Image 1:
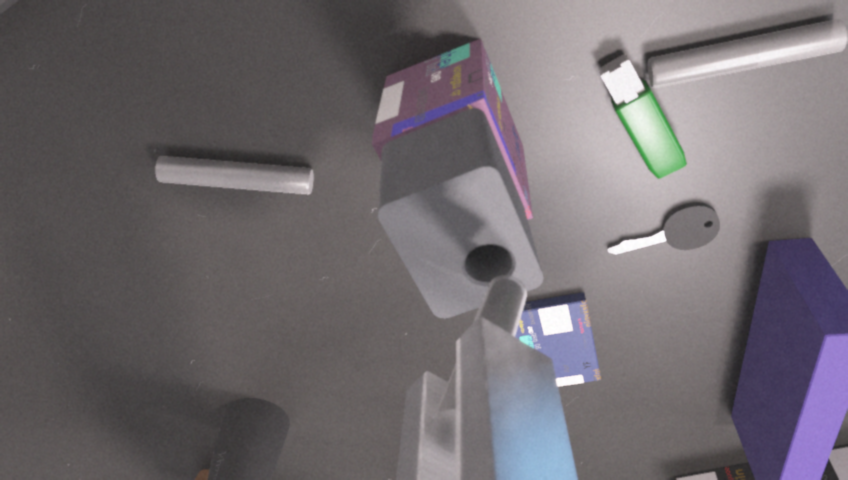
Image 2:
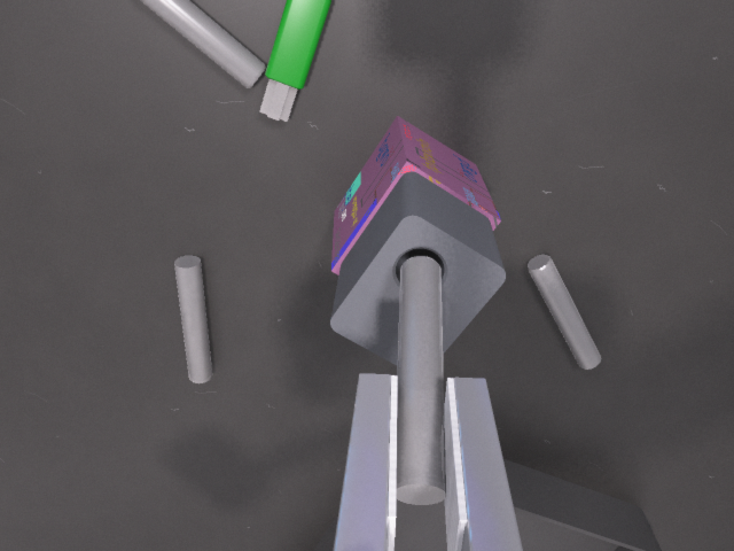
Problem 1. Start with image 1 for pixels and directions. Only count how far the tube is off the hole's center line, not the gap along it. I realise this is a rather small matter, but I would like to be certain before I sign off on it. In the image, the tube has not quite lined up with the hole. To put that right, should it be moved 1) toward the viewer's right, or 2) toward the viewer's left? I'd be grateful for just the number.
2
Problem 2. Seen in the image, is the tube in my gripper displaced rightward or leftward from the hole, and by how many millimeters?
Rightward, 4.3 mm
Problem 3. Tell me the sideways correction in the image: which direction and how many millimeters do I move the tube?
Left, 4.3 mm
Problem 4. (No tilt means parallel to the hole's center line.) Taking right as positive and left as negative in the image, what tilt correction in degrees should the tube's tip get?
-14°
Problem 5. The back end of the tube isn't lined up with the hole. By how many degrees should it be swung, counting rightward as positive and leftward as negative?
+14°
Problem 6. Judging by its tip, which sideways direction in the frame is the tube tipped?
Right
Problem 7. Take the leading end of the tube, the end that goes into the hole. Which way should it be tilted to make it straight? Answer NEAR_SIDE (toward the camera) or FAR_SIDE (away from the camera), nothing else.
NEAR_SIDE
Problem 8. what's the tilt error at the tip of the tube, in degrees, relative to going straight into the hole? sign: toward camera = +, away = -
-16°
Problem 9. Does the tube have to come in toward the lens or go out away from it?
in
